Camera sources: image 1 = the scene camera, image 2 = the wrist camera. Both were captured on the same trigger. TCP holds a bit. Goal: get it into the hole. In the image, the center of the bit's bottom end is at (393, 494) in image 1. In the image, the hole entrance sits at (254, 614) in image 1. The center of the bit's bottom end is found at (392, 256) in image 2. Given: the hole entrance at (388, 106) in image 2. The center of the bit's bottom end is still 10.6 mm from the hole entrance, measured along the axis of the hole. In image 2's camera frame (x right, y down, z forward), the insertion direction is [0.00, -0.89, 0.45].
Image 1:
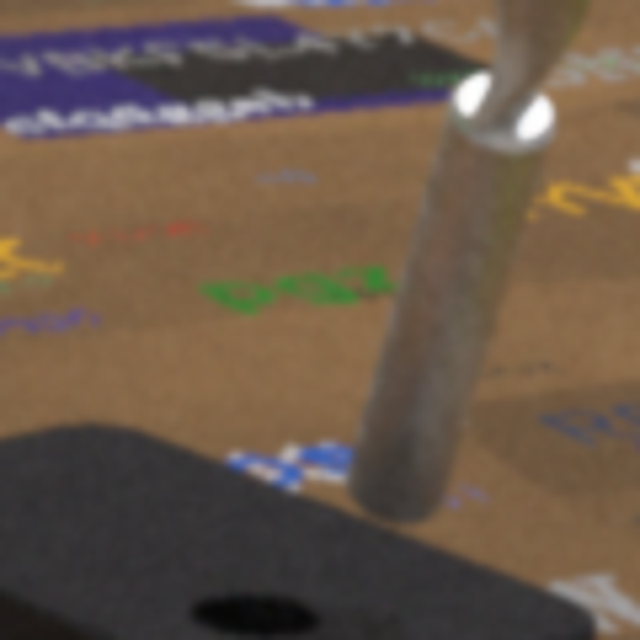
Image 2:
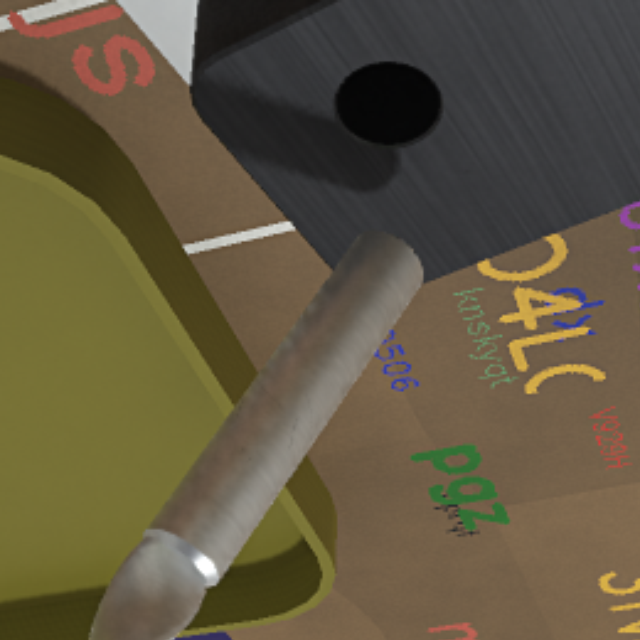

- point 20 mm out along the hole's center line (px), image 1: (269, 394)
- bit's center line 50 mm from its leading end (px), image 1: (514, 74)
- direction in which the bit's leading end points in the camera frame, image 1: [-0.18, 0.78, 0.60]
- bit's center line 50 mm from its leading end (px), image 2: (157, 591)
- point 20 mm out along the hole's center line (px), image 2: (387, 244)
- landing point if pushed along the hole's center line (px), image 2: (392, 187)
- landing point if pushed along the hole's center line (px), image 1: (384, 609)
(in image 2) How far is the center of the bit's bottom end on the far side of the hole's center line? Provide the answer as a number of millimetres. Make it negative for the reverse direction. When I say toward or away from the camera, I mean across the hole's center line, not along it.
12.0
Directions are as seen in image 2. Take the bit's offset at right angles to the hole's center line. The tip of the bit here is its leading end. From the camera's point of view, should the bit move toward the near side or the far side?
Toward the near side.
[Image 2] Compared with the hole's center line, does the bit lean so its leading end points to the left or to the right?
right
